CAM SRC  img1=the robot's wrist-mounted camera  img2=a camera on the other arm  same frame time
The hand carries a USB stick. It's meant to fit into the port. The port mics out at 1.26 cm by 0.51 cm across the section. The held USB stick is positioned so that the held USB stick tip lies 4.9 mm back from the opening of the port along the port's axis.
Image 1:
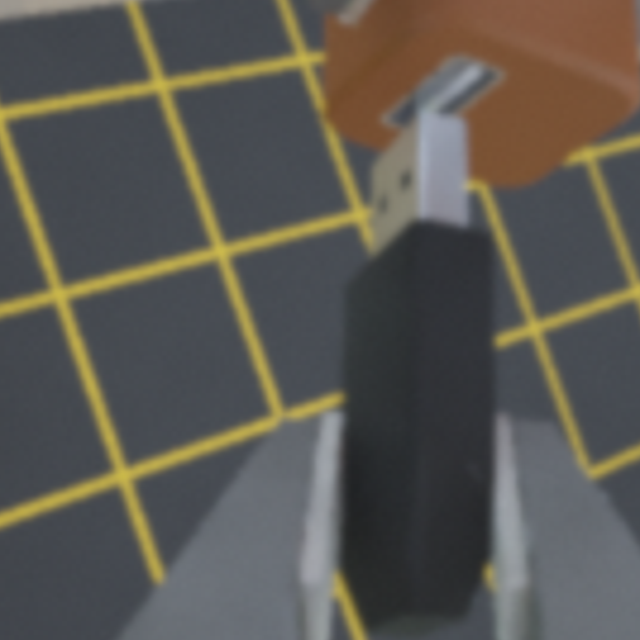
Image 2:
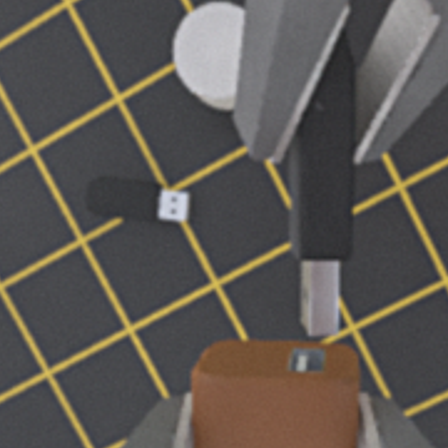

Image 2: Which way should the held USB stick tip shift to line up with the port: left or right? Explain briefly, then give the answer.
Tip at (319, 329), port at (307, 359)
Gap along the axis ≈ 4.9 mm
Pushed straight in, it lands at (318, 357)
Its miss has a component of 10.8 px right
Scale that way ≈ 6.03 px/mm
Offset = 10.8 / 6.03 = 1.8 mm
So: left
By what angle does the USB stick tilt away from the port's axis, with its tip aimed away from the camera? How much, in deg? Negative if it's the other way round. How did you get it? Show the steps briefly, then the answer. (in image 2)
If it were straight, the USB stick would be seen about 76° from end-on
It's seen about 79° from end-on
Its tail end leans 79 - 76 = 3° farther from the camera, so its tip points closer to the camera
So: -3
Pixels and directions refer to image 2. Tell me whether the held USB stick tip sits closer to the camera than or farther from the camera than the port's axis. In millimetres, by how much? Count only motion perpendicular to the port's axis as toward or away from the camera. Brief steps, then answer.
Image 2: tip at (319, 329), port at (307, 359)
Image 1: tip at (417, 143), port at (441, 97)
Let g be the gap along the axis, d the offset away from image 2's camera, and s the offset to the right in image 2
s ≈ 1.8 mm
In image 2 it looks 5.1 mm out along the axis: 0.96 g + 0.29 d = 5.1
In image 1 it looks -2.3 mm across the axis (right is positive): -0.54 d - 0.84 s = -2.3
Solving: g = 4.9 mm, d = 1.5 mm
So: farther, 1.5 mm
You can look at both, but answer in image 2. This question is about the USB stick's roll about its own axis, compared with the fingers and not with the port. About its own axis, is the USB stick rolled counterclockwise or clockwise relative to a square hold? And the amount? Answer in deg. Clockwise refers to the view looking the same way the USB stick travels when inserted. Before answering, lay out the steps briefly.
Across its tip, its midline runs from (305, 329) to (332, 328)
Square in the fingers, that would run from (307, 330) to (330, 327)
So it's rolled about 24° clockwise
So: clockwise, 24°
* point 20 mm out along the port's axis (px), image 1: (443, 284)
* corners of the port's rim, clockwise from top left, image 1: (384, 120), (457, 56), (502, 73), (427, 135)
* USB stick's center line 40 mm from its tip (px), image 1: (412, 561)
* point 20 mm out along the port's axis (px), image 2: (310, 238)
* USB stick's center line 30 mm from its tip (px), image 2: (320, 139)
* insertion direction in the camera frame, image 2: [-0.01, 0.96, 0.28]
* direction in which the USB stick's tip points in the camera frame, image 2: [0.01, 0.97, 0.23]
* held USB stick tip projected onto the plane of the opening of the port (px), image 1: (417, 99)
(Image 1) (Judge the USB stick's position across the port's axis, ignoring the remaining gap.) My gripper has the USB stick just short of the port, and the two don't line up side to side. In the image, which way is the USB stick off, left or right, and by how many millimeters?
Left, 2.3 mm
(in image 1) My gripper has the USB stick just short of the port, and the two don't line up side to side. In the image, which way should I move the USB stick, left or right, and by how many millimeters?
Right, 2.3 mm
